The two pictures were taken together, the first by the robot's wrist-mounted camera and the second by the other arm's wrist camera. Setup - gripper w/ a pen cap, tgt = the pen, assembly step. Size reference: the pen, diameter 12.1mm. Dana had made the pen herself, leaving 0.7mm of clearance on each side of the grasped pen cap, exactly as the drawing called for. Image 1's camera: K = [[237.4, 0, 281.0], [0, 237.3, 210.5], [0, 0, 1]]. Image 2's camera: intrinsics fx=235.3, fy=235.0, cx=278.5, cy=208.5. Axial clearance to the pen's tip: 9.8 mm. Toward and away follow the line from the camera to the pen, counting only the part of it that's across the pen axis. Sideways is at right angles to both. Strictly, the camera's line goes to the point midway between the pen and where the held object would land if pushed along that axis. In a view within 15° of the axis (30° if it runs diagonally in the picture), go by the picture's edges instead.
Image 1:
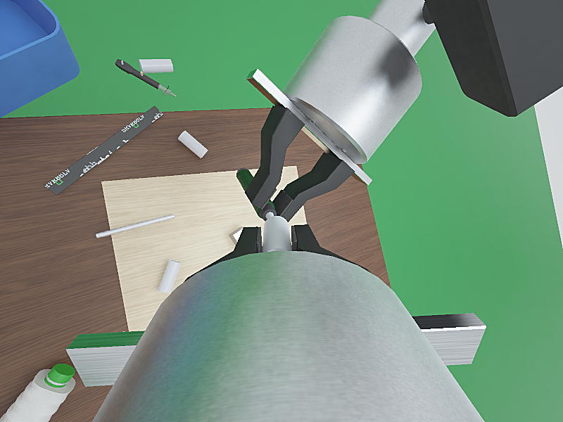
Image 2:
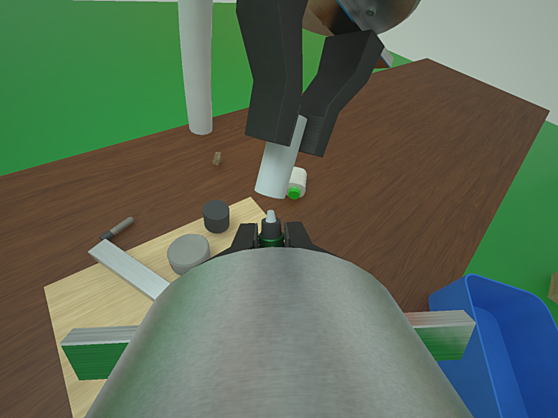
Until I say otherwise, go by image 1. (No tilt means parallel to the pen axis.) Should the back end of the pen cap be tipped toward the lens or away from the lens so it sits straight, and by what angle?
Away from the lens, 13°

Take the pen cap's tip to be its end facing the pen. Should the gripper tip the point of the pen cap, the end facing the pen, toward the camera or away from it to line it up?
Toward the camera

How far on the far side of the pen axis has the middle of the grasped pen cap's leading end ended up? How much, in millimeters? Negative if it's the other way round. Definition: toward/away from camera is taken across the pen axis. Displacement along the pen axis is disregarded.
+0.5

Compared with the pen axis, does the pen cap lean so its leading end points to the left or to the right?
Right

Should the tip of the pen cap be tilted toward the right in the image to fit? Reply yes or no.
no

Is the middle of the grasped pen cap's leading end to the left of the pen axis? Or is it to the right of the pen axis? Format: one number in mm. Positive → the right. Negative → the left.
-0.4
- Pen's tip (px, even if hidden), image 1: [272, 219]
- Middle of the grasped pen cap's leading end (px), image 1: [276, 226]
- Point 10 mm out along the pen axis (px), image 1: [276, 226]
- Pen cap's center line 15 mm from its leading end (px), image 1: [276, 237]
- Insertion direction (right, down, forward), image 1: [-0.33, -0.44, 0.84]
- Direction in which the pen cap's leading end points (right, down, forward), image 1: [-0.04, -0.38, 0.93]
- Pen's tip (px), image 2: [270, 211]
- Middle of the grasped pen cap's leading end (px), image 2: [269, 194]
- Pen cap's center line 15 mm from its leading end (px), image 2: [276, 167]
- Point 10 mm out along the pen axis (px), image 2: [270, 194]
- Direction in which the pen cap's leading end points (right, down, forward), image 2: [-0.27, 0.94, 0.22]
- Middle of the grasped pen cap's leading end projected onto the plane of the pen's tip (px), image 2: [270, 210]
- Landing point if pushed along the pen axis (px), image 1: [271, 220]

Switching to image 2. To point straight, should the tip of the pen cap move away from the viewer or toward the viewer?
away

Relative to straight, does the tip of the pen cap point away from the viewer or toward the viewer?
toward

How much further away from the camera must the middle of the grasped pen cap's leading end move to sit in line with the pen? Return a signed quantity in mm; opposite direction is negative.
-0.6

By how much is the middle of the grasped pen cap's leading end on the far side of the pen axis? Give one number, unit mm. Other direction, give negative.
+0.6
